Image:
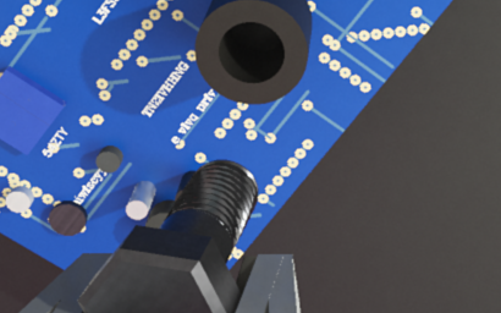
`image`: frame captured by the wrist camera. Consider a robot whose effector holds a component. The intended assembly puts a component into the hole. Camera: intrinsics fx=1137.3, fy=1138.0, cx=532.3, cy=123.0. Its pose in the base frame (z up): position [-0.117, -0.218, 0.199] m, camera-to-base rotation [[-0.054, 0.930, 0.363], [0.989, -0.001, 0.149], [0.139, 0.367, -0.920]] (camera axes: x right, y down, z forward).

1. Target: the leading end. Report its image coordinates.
(225, 189)

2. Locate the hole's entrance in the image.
(251, 53)

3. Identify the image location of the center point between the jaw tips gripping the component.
(192, 277)

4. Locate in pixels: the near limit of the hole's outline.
(259, 23)

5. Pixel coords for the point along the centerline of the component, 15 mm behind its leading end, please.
(190, 251)

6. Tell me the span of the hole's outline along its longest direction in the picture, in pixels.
67

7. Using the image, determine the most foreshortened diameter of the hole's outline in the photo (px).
61

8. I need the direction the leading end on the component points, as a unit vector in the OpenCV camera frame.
[-0.01, -0.37, 0.93]

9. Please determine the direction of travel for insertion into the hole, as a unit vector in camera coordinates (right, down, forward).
[-0.14, -0.37, 0.92]

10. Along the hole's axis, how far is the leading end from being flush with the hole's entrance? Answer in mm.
40.6 mm

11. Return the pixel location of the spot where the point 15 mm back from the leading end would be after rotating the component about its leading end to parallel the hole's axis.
(209, 250)

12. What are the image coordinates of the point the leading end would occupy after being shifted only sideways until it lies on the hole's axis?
(220, 163)

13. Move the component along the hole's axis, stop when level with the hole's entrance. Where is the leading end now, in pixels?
(255, 73)

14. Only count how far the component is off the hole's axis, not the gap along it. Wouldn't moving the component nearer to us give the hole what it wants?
Yes

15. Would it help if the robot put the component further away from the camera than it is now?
No

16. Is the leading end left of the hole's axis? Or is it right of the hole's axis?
Right

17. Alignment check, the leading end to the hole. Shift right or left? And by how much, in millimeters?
1.3 mm left

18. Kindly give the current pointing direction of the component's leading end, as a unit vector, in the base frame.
[-0.01, 0.13, -0.99]

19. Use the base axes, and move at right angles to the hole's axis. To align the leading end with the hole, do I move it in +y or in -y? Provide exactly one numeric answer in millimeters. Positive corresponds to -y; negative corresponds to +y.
+0.4

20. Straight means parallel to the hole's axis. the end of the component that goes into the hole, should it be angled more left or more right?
left

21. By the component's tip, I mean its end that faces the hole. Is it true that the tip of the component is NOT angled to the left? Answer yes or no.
yes

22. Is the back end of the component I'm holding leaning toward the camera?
No.

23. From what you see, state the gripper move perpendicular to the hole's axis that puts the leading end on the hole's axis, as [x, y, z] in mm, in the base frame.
[-3.2, -0.4, 0.0]

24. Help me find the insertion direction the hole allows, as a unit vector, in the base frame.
[0.00, 0.00, -1.00]
